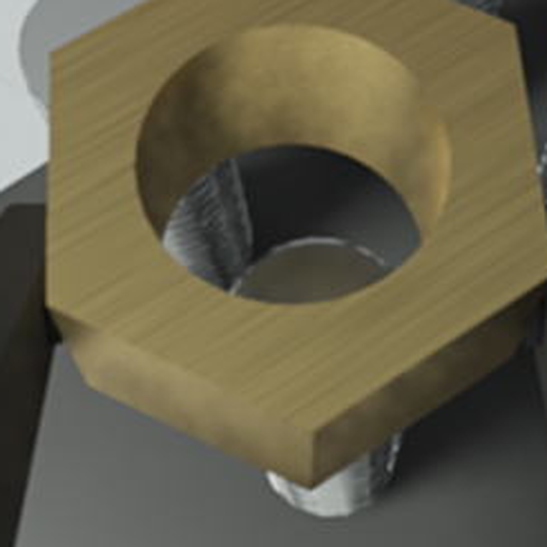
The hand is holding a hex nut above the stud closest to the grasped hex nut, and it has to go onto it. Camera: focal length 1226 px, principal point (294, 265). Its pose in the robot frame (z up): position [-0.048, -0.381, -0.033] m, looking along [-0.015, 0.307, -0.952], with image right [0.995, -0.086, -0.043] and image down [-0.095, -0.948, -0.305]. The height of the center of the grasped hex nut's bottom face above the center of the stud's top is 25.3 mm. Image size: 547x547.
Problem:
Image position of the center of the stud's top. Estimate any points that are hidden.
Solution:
(319, 332)

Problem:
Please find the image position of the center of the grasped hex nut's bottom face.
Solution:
(292, 259)

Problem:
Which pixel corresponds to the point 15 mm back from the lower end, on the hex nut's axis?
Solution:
(292, 188)

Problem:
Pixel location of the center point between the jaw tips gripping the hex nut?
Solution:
(294, 219)

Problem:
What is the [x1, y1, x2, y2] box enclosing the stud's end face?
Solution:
[224, 242, 414, 427]

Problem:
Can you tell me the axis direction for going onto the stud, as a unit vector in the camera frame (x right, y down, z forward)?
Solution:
[0.04, 0.30, 0.95]

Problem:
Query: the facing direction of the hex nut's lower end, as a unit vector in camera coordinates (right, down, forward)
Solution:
[0.00, 0.39, 0.92]

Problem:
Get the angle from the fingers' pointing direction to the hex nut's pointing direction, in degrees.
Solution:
56

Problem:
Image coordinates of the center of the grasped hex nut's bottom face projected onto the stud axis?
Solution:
(312, 264)

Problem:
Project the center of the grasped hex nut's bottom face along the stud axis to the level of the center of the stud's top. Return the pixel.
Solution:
(302, 328)

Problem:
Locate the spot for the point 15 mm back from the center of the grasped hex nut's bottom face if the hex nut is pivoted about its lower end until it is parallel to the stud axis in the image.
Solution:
(284, 203)

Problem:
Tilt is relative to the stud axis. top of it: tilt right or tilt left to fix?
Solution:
left

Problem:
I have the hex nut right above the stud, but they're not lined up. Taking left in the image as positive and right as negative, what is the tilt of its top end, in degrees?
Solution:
-2°

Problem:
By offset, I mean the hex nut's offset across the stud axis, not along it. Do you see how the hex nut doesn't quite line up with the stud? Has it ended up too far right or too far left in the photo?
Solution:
It's ended up too far left.

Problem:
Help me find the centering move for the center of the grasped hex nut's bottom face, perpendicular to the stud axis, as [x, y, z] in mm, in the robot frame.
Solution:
[1.8, -0.6, 0.0]

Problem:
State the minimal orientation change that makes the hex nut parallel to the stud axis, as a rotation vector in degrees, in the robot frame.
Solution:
[5, -3, 0]

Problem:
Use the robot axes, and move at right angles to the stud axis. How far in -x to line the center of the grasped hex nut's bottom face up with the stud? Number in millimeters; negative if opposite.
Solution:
-2

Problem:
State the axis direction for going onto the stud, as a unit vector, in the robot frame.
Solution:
[0.00, 0.00, -1.00]

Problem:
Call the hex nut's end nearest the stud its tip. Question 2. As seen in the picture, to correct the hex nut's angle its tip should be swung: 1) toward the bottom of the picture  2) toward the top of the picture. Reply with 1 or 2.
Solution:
2

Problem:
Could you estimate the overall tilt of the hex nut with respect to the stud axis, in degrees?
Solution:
6
